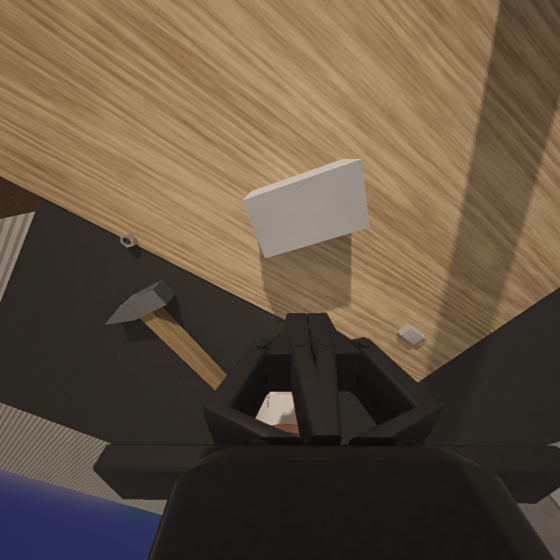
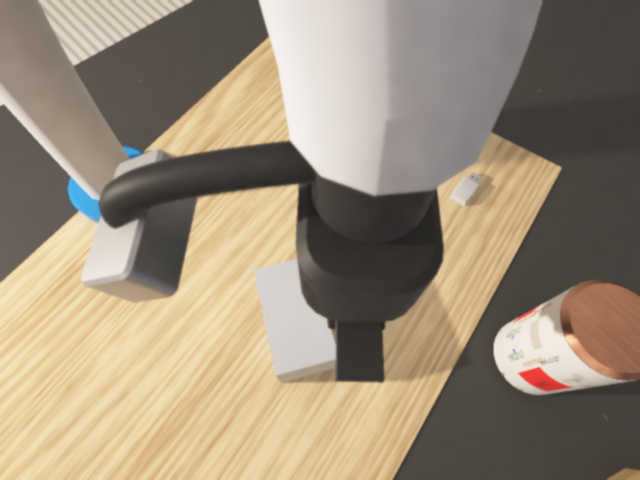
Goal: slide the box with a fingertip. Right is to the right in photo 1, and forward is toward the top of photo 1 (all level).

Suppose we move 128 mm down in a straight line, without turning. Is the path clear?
No.
